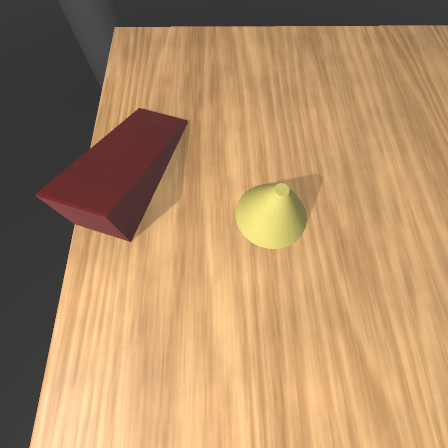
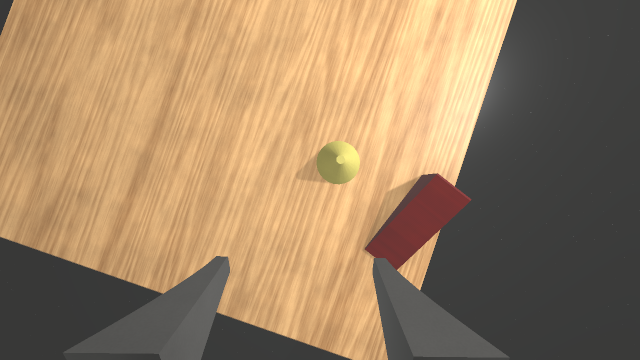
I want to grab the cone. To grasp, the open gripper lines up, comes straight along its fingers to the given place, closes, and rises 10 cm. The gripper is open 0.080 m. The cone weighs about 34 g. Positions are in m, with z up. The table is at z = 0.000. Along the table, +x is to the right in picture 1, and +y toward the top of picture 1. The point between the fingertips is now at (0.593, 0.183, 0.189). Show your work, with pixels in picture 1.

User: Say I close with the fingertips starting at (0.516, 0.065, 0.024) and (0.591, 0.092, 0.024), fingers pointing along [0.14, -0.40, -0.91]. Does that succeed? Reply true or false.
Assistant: Open fingertips: (170, 252) and (284, 213)
Their height above the table: 0.024 m
Way in: a finger hits the cone at (282, 189).
Answer: false
